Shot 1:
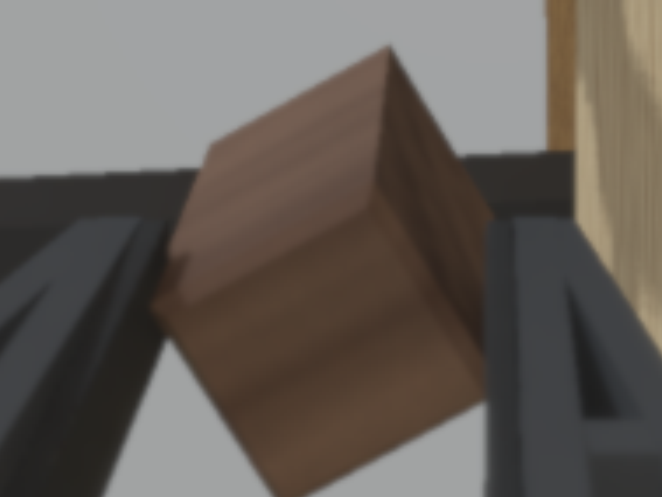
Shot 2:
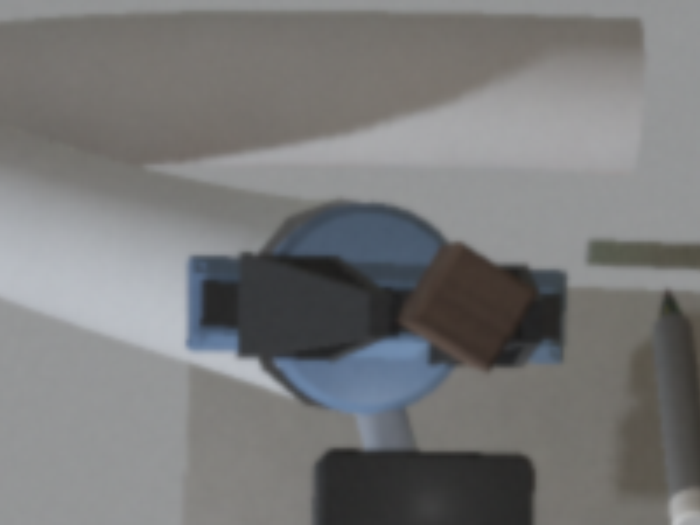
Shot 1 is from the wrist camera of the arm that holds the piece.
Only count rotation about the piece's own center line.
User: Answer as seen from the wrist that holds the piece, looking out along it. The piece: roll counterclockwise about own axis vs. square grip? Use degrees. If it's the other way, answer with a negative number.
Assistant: +30

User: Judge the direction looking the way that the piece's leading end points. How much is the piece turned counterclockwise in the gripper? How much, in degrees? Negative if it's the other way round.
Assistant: +30

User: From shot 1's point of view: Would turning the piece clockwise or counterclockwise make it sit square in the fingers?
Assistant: clockwise
